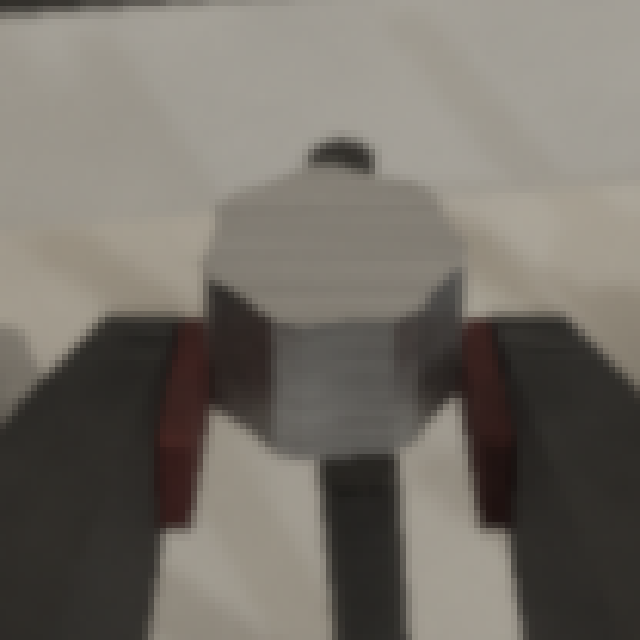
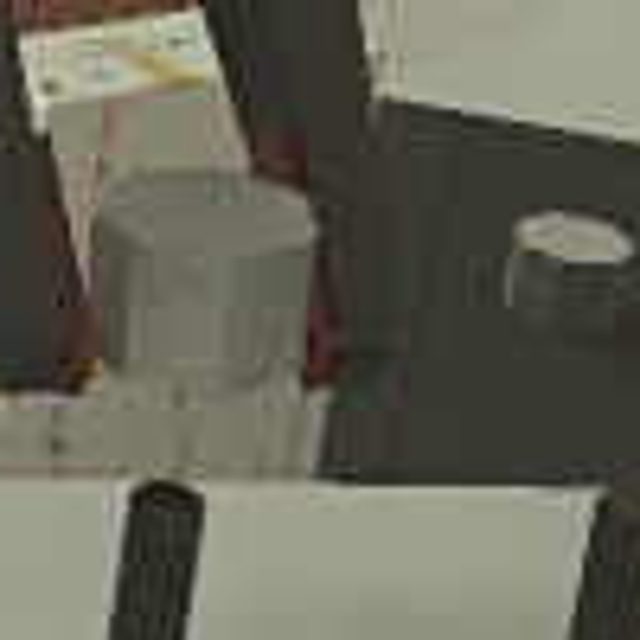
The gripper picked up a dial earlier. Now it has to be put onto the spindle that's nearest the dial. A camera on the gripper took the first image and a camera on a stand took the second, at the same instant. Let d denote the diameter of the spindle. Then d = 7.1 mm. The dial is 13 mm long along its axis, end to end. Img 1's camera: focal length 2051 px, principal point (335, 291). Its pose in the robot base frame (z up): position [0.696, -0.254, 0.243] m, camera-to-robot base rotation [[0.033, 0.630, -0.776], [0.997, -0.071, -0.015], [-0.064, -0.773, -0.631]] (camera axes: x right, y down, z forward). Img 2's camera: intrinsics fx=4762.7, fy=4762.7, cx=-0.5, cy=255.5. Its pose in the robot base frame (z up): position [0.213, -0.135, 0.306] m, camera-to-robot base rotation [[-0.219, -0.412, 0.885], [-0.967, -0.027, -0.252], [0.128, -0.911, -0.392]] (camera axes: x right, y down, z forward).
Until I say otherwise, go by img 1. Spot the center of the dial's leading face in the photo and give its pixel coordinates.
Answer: (333, 377)
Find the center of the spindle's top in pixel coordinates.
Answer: (358, 462)
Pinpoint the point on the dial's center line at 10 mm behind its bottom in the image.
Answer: (333, 277)
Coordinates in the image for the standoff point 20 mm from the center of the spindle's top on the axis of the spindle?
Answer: (343, 274)
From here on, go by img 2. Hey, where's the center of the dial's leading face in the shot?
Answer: (194, 349)
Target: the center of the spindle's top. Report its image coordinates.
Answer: (169, 495)
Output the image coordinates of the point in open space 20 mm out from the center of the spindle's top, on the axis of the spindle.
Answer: (201, 288)
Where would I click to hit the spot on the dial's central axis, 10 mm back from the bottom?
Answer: (204, 246)
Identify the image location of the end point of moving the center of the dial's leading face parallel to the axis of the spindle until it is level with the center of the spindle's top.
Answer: (174, 477)
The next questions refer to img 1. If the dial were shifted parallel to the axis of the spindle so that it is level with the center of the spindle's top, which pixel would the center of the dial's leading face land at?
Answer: (343, 493)
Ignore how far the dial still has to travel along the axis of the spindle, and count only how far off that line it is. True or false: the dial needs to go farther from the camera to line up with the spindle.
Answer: True
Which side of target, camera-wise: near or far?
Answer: Near.
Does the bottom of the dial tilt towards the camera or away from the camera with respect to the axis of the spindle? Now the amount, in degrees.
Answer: 0.1 deg towards
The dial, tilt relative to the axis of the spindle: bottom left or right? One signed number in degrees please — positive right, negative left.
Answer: -3.7
